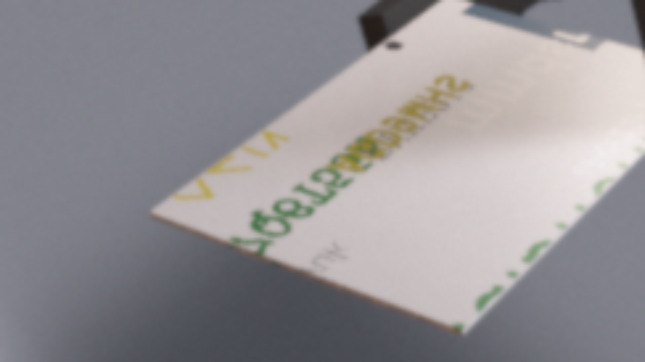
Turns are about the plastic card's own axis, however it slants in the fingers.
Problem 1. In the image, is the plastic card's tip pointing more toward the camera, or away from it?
toward
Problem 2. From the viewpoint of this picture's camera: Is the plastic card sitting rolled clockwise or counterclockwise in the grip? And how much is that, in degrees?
clockwise, 19 degrees
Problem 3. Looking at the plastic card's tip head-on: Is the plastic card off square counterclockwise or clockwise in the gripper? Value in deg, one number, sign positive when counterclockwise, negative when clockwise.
-19
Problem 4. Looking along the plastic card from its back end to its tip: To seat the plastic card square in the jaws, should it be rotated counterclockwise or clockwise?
clockwise
